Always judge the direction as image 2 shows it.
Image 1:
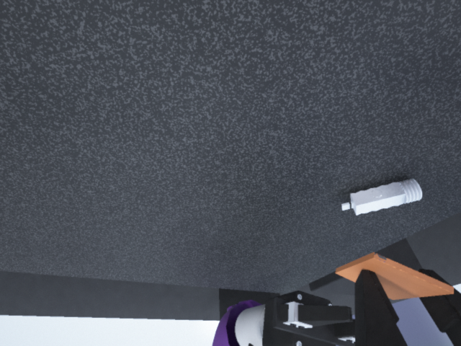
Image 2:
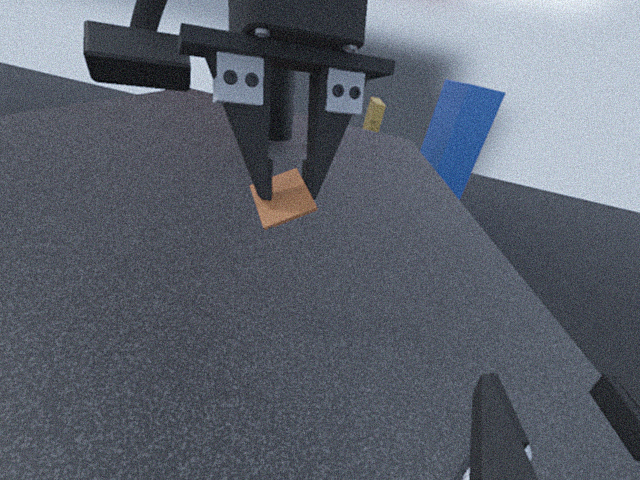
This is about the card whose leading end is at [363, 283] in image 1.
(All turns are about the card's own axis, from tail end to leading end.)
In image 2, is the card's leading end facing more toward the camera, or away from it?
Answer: toward
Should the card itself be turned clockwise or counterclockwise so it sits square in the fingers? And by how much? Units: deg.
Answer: clockwise, 25.5°
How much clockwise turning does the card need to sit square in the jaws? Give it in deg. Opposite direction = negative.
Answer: 25.5
